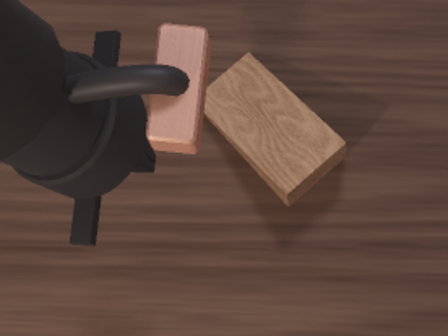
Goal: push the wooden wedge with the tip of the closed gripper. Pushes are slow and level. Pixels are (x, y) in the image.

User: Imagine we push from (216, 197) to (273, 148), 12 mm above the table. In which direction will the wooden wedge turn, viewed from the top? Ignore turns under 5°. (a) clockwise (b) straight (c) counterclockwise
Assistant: b
